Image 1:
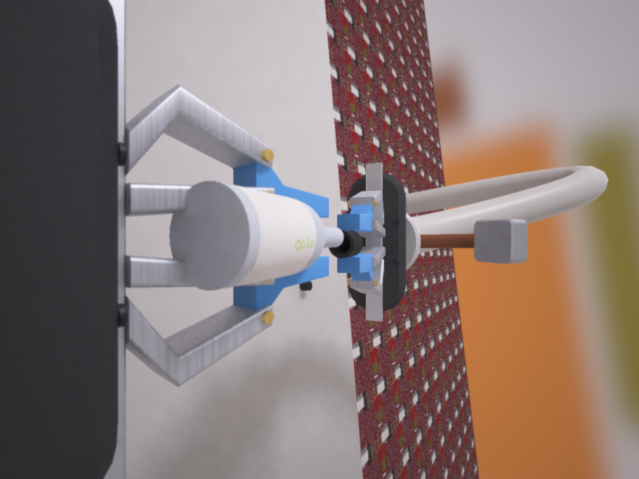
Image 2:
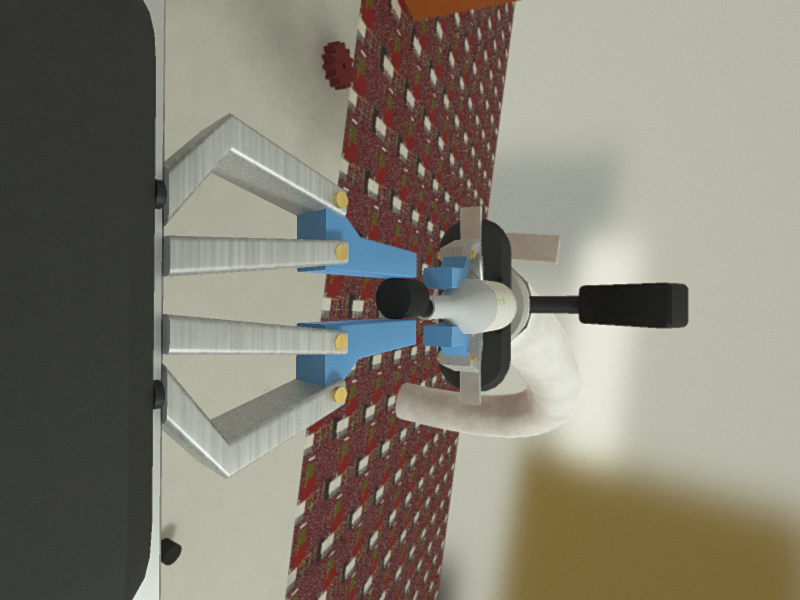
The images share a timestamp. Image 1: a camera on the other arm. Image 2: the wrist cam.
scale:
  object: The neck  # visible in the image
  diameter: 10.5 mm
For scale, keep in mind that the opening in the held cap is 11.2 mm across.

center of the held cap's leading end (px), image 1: (340,244)
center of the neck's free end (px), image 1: (334,237)
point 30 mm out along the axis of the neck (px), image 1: (353,237)
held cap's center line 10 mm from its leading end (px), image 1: (347,243)
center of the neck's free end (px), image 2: (424,307)
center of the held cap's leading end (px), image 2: (412,298)
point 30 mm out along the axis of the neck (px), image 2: (384,308)
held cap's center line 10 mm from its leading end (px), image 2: (399,298)
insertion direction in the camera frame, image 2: [0.55, 0.01, 0.83]
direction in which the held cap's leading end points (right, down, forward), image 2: [0.54, -0.01, 0.84]
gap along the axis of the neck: 9 mm
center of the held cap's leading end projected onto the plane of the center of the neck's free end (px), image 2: (424,298)
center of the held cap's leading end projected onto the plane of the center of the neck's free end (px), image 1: (334,244)
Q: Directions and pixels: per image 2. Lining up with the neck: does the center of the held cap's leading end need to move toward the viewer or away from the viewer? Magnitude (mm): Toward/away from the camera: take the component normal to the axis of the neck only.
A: 0 mm
